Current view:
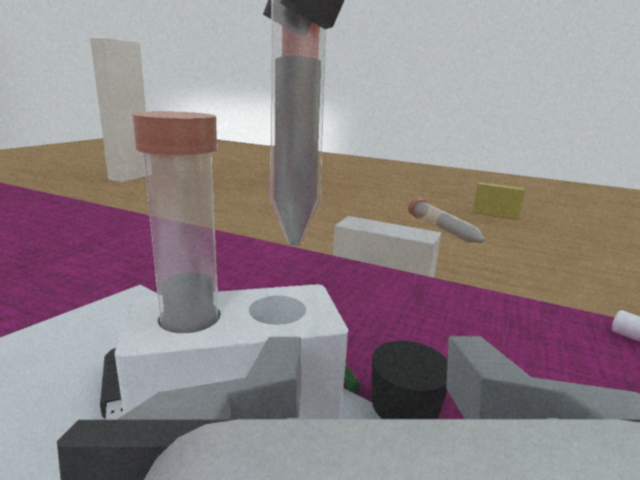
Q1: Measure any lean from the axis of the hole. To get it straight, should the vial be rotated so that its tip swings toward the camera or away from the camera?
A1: Away from the camera
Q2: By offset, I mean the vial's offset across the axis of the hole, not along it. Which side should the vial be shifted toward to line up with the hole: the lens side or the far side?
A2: the lens side
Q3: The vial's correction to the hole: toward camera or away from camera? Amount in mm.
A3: Toward camera, 16 mm.
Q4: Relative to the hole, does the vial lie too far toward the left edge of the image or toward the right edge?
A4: It lies too far toward the right edge.
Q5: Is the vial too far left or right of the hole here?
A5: right
